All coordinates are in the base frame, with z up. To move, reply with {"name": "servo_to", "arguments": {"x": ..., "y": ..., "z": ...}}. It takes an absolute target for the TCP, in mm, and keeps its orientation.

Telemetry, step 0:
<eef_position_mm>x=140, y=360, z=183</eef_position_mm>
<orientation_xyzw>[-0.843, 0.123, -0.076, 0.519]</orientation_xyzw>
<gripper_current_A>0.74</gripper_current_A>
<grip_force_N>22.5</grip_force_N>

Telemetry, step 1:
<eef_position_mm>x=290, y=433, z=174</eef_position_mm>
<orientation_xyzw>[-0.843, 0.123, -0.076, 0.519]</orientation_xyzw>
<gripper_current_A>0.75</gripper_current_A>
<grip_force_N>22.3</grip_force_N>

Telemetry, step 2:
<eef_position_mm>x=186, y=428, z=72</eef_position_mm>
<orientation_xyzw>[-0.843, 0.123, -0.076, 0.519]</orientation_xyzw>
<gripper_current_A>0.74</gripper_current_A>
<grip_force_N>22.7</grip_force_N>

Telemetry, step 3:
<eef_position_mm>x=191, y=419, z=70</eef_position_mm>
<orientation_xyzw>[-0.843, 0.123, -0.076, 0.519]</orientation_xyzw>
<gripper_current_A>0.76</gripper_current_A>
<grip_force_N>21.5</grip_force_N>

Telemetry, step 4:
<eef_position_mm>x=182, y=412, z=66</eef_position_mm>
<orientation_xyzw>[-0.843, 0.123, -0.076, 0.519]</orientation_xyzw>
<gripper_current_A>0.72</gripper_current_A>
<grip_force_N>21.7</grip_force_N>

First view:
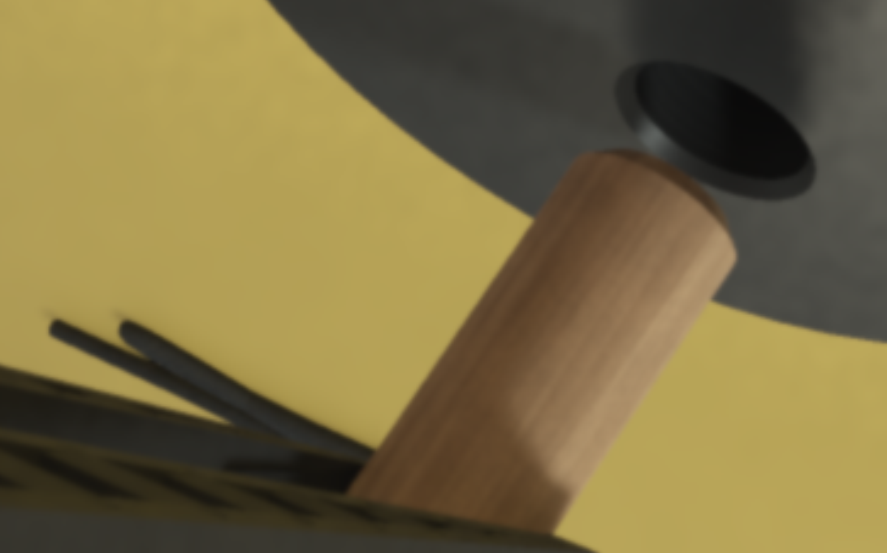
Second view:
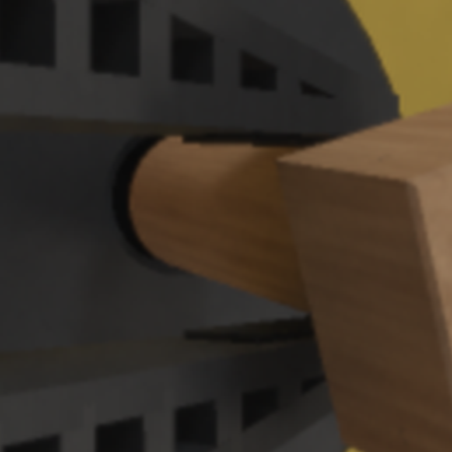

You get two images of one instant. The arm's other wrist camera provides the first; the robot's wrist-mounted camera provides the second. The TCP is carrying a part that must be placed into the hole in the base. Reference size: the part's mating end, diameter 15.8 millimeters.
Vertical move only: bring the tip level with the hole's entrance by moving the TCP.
{"name": "servo_to", "arguments": {"x": 182, "y": 412, "z": 59}}
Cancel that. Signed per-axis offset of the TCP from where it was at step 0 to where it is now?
x=42, y=52, z=-117
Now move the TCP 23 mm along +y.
{"name": "servo_to", "arguments": {"x": 182, "y": 435, "z": 66}}
